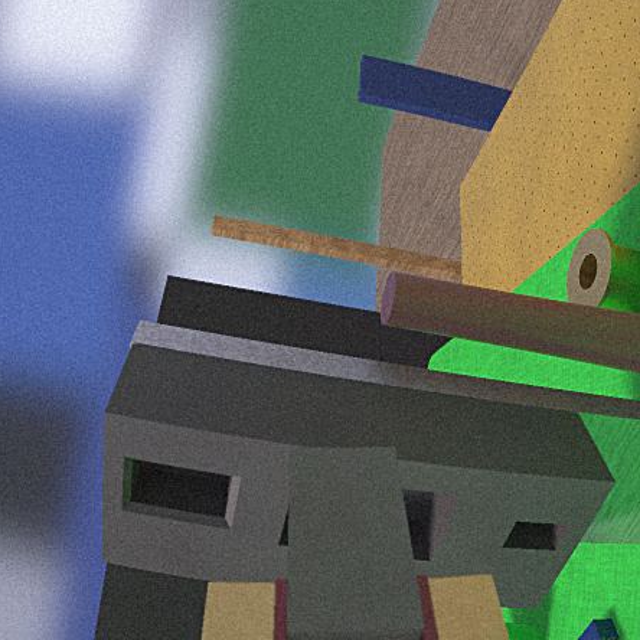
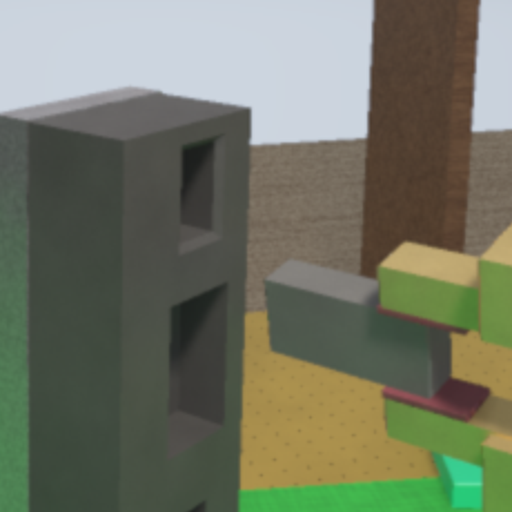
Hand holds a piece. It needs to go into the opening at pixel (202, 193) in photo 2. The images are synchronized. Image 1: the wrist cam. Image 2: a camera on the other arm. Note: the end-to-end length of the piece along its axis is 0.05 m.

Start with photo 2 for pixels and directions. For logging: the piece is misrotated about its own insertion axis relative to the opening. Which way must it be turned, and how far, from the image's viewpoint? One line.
clockwise 12 degrees
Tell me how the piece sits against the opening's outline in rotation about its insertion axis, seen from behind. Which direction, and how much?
Counterclockwise, 12 degrees
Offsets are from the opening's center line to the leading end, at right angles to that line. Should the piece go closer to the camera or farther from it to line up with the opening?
Closer
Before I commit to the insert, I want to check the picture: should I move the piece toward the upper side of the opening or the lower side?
Move it toward the upper side in the picture.
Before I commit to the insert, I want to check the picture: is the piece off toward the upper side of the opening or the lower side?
It's off toward the lower side in the picture.
